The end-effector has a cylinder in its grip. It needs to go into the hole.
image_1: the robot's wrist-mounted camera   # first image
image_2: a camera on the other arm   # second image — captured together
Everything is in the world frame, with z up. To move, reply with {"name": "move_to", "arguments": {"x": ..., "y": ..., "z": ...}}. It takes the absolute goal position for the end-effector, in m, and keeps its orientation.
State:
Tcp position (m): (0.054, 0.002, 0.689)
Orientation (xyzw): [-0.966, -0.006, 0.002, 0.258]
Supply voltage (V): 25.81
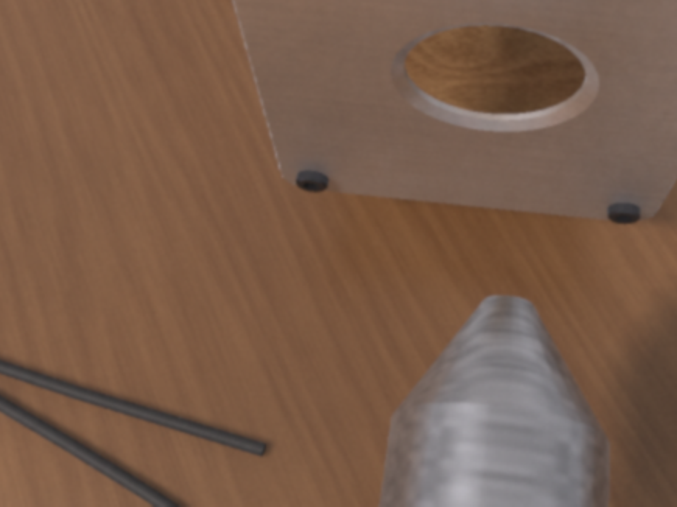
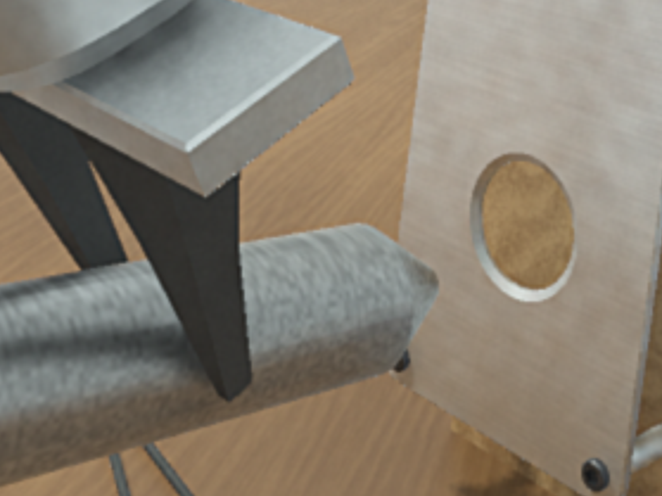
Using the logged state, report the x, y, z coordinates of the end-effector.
(0.054, 0.002, 0.689)
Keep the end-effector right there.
{"name": "move_to", "arguments": {"x": 0.054, "y": 0.002, "z": 0.689}}
